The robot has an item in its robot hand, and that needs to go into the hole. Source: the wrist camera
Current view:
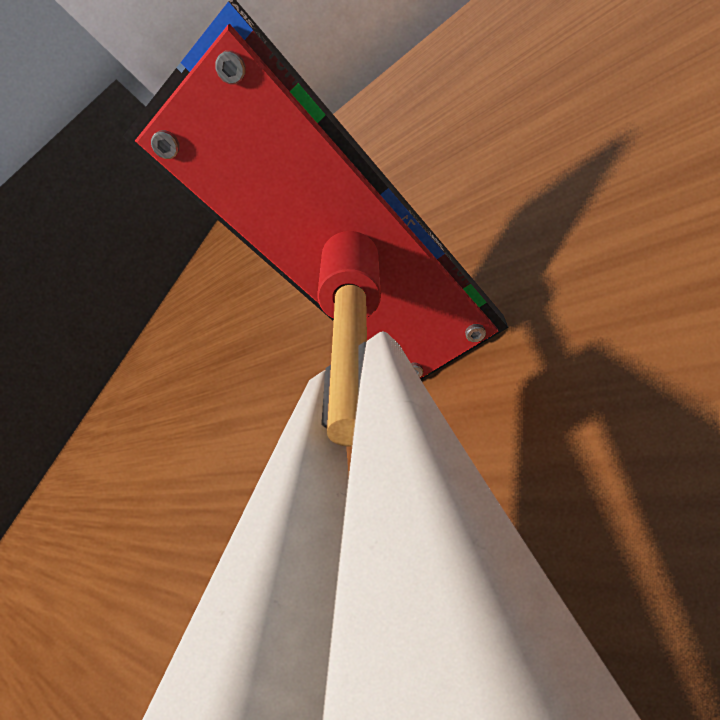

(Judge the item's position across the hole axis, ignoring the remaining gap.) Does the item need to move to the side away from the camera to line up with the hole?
Yes
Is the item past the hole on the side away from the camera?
No
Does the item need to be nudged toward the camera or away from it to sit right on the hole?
Away from it
